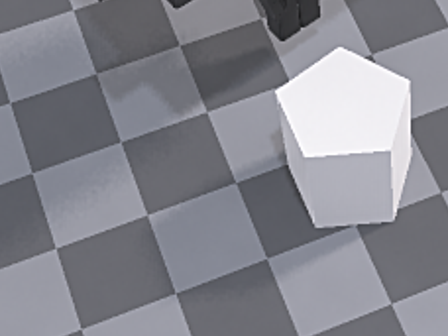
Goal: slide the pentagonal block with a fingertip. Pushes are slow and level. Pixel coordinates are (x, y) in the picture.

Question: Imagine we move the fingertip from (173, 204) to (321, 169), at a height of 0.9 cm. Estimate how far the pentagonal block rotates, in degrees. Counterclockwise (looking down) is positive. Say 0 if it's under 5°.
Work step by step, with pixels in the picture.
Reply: In the picture, it goes mostly right.
The center of mass is at (347, 143). Projected to the push's height, it's at (349, 163).
The push's line passes through the center of mass.
Pushing right, through the center of mass, slides it with almost no turn.
Answer: 0
